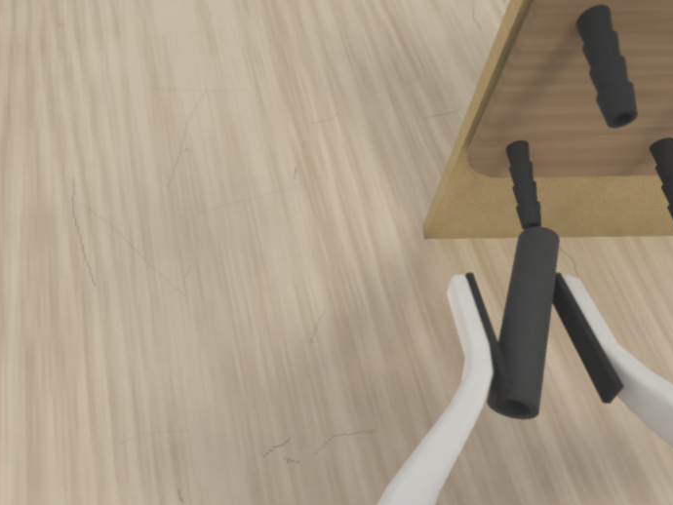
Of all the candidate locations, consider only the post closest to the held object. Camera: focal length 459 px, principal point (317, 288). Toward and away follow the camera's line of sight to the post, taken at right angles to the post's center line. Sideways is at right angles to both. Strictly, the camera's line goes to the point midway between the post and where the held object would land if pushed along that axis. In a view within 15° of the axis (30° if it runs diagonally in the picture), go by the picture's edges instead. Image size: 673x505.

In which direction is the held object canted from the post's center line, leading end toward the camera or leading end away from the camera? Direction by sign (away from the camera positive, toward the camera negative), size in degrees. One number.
+23

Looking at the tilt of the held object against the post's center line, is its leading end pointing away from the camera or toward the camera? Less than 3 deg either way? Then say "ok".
Away

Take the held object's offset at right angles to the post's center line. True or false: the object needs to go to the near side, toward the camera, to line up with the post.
False

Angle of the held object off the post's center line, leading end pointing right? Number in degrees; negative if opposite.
+12

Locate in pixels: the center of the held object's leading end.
(538, 239)

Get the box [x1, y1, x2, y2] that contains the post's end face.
[521, 221, 541, 230]

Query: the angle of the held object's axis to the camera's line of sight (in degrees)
44

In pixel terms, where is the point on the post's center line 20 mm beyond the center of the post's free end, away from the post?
(547, 312)

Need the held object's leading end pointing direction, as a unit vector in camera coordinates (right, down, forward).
[0.37, -0.76, 0.54]

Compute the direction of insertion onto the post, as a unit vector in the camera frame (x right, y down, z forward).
[0.00, -0.94, 0.35]

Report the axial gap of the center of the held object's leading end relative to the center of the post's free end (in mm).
4

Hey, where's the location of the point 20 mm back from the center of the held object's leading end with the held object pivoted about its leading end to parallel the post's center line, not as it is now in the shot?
(555, 329)

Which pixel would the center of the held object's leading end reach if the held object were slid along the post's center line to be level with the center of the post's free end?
(535, 221)
